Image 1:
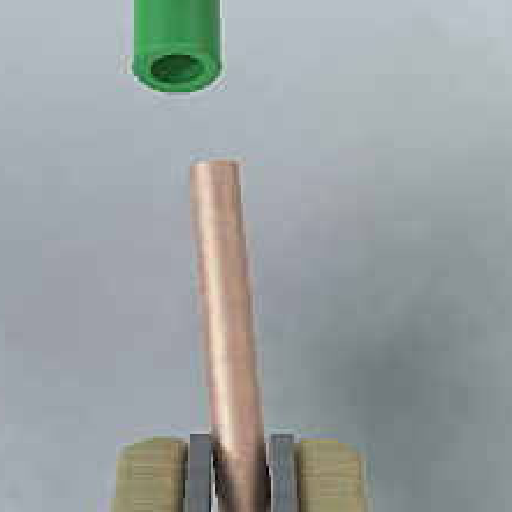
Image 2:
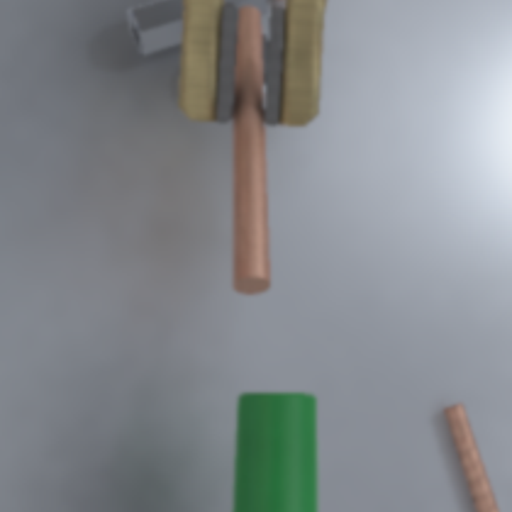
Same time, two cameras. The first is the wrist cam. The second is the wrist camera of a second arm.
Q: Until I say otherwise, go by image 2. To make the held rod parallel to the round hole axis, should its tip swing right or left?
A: Left

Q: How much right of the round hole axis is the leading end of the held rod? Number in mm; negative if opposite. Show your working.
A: Tip at [251, 285], round hole at [277, 394]
Gap along the axis ≈ 12.4 mm
Pushed straight in, it lands at [247, 393]
Its miss has a component of 30.0 px left
Scale that way ≈ 8.14 px/mm
Offset = 30.0 / 8.14 = 3.7 mm
Final answer: -3.7

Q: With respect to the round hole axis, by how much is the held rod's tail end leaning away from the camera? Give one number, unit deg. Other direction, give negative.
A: +16

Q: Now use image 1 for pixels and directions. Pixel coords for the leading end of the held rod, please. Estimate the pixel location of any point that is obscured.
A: [213, 167]

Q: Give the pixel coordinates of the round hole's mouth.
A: [177, 71]

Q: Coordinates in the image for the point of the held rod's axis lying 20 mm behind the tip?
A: [231, 368]

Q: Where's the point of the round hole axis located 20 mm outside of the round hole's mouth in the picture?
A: [178, 236]

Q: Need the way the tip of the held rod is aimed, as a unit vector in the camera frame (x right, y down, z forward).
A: [-0.09, -0.92, 0.38]

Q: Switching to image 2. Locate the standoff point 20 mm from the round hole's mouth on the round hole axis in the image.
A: [280, 228]

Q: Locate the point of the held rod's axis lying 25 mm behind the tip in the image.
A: [249, 133]

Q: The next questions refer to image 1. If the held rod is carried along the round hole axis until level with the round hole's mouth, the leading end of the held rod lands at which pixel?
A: [211, 68]
